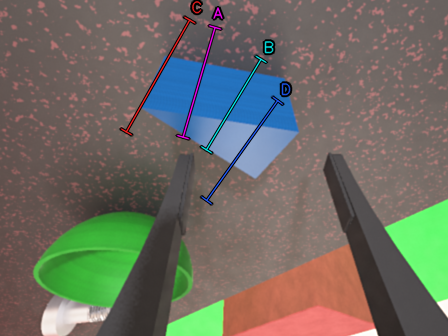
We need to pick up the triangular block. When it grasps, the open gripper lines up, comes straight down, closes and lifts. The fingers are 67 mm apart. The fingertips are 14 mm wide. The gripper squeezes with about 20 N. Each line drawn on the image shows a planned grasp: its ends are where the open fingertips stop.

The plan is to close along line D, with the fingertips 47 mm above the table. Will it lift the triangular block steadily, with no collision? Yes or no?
No
